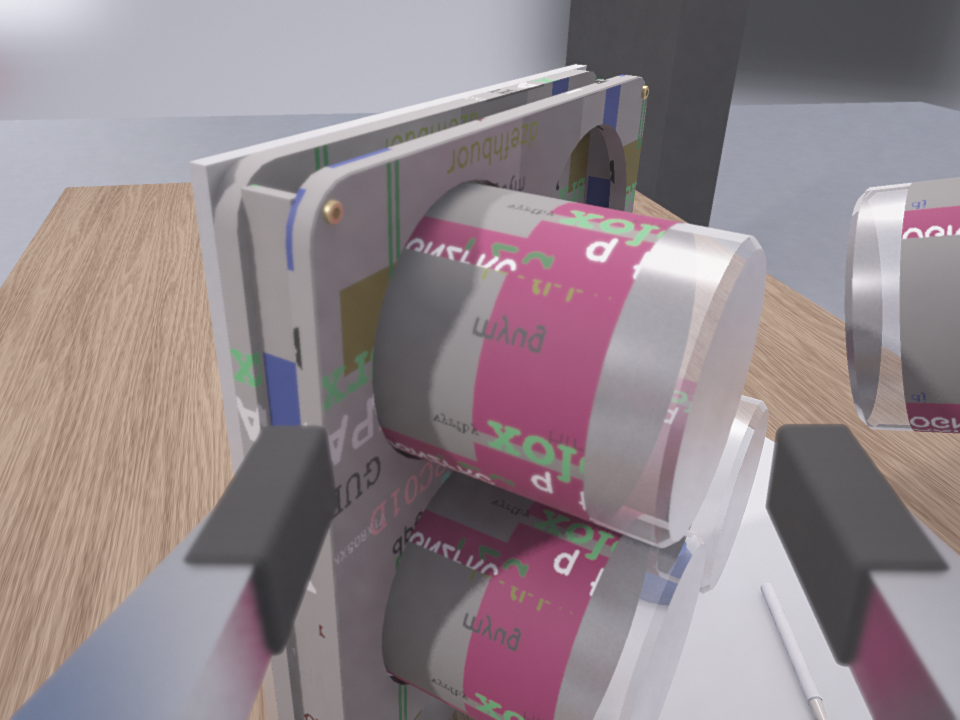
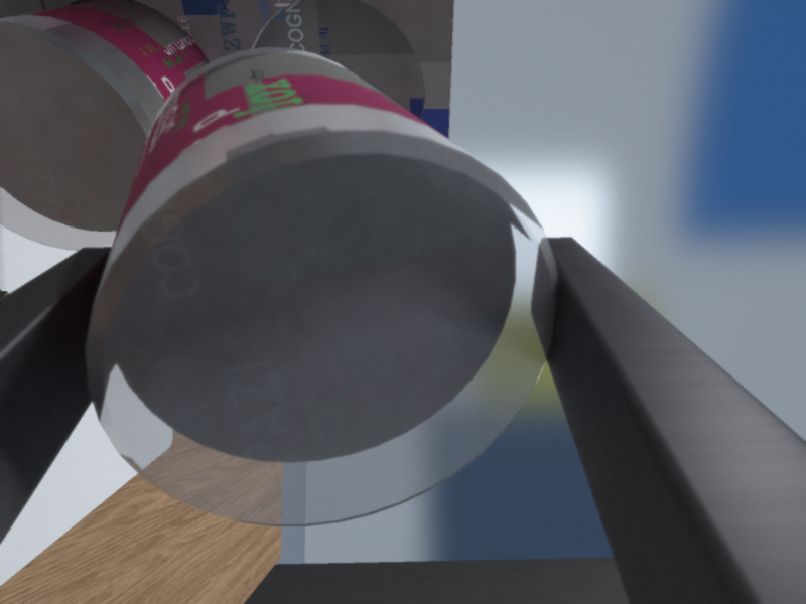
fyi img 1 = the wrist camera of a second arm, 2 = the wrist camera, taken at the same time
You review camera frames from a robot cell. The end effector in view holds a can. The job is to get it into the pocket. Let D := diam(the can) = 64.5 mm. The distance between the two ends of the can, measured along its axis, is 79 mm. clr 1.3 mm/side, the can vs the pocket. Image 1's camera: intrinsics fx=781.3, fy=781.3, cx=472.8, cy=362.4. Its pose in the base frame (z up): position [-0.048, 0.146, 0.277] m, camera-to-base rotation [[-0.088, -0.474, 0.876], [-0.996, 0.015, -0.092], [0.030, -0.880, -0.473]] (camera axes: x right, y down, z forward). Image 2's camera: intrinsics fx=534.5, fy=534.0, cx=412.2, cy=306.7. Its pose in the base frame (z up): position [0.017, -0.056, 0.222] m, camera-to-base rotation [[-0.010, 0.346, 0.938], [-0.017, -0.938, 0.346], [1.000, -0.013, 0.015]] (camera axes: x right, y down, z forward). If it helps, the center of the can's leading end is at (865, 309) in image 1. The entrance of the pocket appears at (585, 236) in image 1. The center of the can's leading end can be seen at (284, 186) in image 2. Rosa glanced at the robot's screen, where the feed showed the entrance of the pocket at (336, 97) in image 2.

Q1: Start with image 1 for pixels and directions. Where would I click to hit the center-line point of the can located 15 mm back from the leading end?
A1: (929, 307)
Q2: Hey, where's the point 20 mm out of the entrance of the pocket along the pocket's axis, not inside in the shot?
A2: (647, 249)
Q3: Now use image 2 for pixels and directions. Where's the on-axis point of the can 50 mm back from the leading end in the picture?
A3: (319, 277)
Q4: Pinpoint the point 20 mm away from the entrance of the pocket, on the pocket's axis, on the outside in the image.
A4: (330, 111)
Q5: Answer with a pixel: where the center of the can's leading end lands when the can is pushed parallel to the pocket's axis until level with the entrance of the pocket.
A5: (322, 105)
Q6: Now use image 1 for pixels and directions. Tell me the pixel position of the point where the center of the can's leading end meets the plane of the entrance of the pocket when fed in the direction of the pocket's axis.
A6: (587, 249)
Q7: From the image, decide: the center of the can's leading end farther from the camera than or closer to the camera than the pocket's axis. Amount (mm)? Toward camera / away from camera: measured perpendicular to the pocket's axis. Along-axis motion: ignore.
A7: Farther, 4.6 mm
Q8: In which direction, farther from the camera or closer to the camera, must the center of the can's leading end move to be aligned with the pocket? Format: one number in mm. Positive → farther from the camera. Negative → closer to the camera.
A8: -4.6
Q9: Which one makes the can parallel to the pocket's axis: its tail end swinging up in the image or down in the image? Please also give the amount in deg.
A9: Down, 16 degrees
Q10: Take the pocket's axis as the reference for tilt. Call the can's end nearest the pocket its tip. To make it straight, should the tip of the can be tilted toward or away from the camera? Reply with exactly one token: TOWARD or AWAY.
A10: TOWARD
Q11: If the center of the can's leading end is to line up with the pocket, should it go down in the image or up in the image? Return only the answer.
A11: Up
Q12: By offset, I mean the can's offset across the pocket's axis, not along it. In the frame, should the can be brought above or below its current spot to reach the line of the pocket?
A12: Above
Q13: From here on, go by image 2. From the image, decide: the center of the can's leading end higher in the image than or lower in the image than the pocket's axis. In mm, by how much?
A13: Lower, 3.0 mm
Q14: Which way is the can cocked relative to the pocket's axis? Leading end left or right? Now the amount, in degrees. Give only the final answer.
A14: Left, 17 degrees
